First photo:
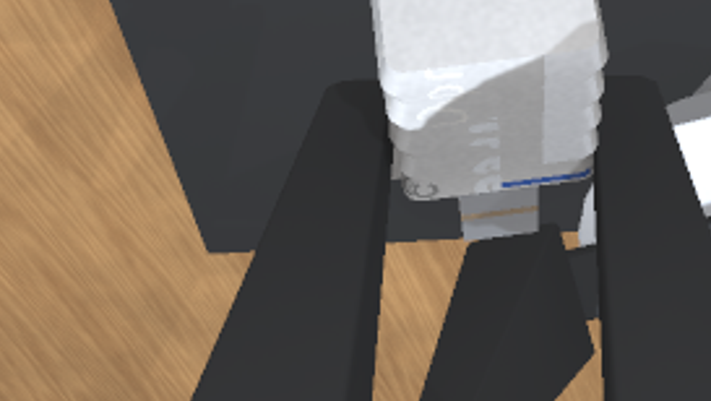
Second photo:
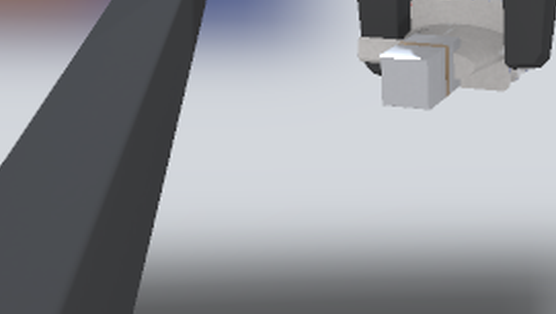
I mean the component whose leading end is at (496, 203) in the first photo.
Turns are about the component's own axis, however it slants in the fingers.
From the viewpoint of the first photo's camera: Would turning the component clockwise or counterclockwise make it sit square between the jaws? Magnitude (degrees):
7 deg clockwise
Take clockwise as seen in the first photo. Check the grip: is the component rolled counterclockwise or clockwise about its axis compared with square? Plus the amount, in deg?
7 deg counterclockwise
